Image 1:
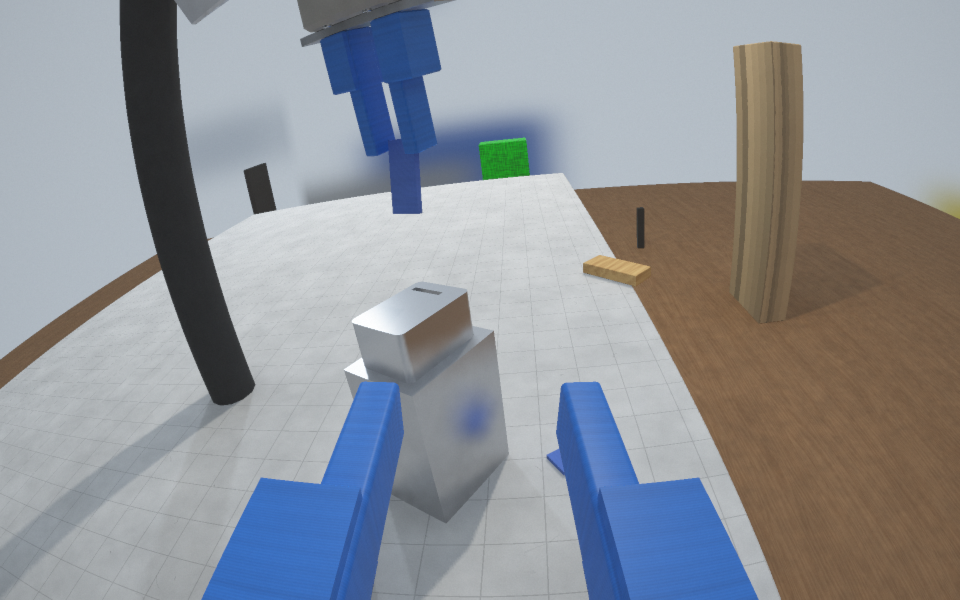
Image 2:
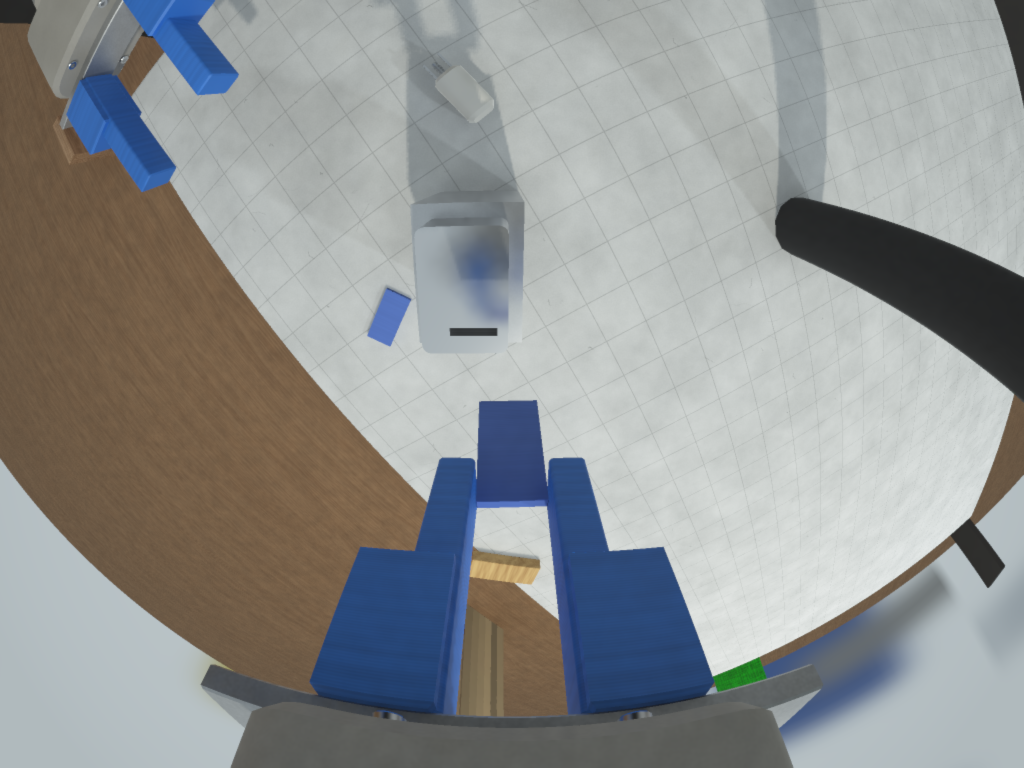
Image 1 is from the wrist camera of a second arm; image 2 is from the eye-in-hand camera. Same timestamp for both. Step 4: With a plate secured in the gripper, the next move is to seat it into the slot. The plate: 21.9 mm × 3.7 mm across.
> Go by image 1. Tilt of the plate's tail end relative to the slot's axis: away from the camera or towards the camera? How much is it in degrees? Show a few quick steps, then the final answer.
If it were straight, the plate would be seen about 77° from end-on
It's seen about 85° from end-on
Its tail end leans 85 - 77 = 8° away from the camera, so its tip points towards the camera
Answer: 8° away
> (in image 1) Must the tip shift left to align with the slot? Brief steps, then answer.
Tip at (407, 213), slot at (426, 291)
Gap along the axis ≈ 45.0 mm
Pushed straight in, it lands at (419, 281)
Its miss has a component of 5.3 px left
Scale that way ≈ 1.6 px/mm
Offset = 5.3 / 1.6 = 3.3 mm
Answer: no
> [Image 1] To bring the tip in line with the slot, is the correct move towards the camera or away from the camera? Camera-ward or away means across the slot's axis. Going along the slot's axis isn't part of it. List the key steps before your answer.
Image 1: tip at (407, 213), slot at (426, 291)
Image 2: tip at (508, 404), slot at (473, 331)
Let g be the gap along the axis, d the offset away from image 1's camera, and s the offset to the right in image 1
s ≈ -3.3 mm
In image 1 it looks 48.8 mm out along the axis: 0.92 g + 0.38 d = 48.8
In image 2 it looks 17.6 mm across the axis (right is positive): 0.83 d - 0.55 s = 17.6
Solving: g = 45.2 mm, d = 19.0 mm
Answer: towards
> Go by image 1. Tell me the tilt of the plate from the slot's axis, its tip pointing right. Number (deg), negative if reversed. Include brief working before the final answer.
Tip at (407, 213)
30 mm back along its center line: (404, 164)
If it were straight, that would be at (399, 165)
The difference has a component of 5.0 px right
At about 1.67 px/mm, that's 5.0 / 1.67 = 3.0 mm
Its tail end leans asin(3.0 / 30) = 6° that way, so its tip points left
Answer: -6
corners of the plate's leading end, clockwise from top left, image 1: (392, 213), (396, 213), (422, 213), (418, 214)
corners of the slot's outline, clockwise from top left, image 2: (449, 328), (497, 327), (497, 335), (450, 336)
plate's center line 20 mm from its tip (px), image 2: (509, 442)
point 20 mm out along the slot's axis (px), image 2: (470, 350)
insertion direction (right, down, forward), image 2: [-0.02, -0.50, 0.87]
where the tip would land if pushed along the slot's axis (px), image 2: (507, 353)
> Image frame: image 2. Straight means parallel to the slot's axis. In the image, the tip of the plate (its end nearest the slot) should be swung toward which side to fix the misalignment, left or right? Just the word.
right
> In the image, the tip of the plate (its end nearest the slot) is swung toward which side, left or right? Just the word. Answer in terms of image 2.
left
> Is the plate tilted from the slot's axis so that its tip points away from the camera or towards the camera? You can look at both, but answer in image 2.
towards
